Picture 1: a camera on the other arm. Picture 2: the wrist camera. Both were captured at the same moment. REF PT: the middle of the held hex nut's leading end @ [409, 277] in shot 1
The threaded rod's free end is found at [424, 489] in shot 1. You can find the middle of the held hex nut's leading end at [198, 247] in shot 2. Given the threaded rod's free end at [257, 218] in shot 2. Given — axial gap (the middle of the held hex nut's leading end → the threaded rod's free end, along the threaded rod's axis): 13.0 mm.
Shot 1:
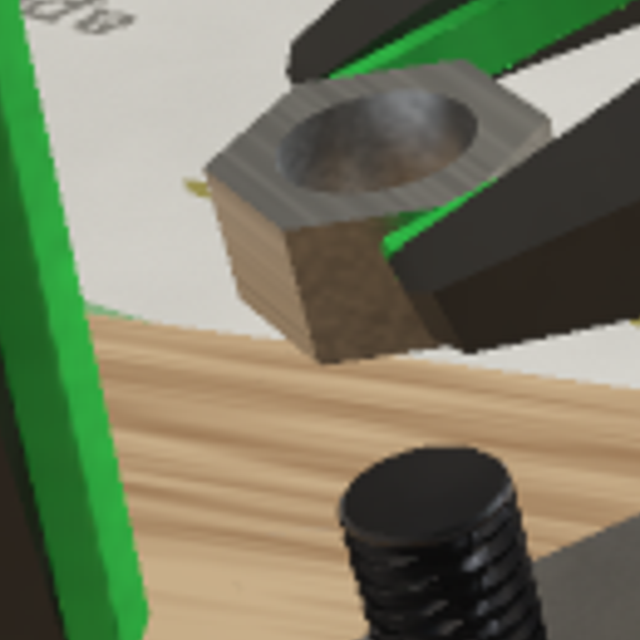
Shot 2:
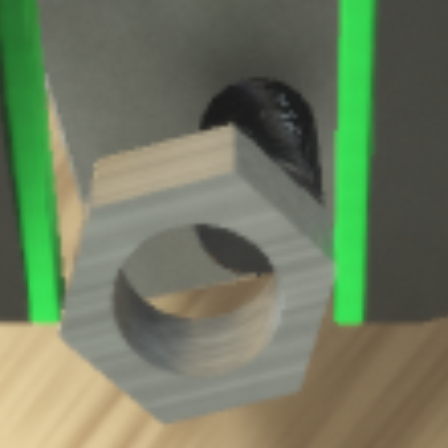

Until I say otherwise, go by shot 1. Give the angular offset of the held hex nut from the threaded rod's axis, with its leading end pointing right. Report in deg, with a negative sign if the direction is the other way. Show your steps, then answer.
Leading end at [409, 277]
10 mm back along its center line: [377, 144]
If it were straight, that would be at [377, 142]
The difference has a component of 1.0 px left
At about 15.89 px/mm, that's 1.0 / 15.89 = 0.1 mm
Its tail end leans asin(0.1 / 10) = 1° that way, so its leading end points right
Answer: 1
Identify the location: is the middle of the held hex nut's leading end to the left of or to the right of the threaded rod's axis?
Right
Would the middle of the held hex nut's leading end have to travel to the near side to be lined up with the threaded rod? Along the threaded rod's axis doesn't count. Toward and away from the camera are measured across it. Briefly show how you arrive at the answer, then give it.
Shot 1: leading end at [409, 277], threaded rod at [424, 489]
Shot 2: leading end at [198, 247], threaded rod at [257, 218]
Let g be the gap along the axis, d the offset away from shot 1's camera, and s the offset to the right in shot 1
s ≈ 2.3 mm
In shot 1 it looks 13.7 mm out along the axis: 0.85 g + 0.52 d = 13.7
In shot 2 it looks -4.7 mm across the axis (right is positive): -0.99 d + 0.11 s = -4.7
Solving: g = 13.1 mm, d = 5.0 mm
Answer: Yes
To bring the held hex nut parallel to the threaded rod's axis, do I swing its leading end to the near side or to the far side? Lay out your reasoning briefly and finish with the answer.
Leading end at [409, 277]
10 mm back along its center line: [377, 144]
If it were straight, that would be at [377, 142]
The difference has a component of 1.9 px to the near side
At about 6.99 px/mm, that's 1.9 / 6.99 = 0.3 mm
Its tail end leans asin(0.3 / 10) = 2° that way, so its leading end points to the far side
Answer: Near side
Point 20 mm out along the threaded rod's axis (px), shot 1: [360, 226]
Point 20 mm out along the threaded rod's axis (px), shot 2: [255, 316]
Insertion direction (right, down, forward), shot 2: [-0.01, -0.42, 0.91]
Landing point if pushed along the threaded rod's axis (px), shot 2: [203, 187]
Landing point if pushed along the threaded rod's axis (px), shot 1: [449, 444]
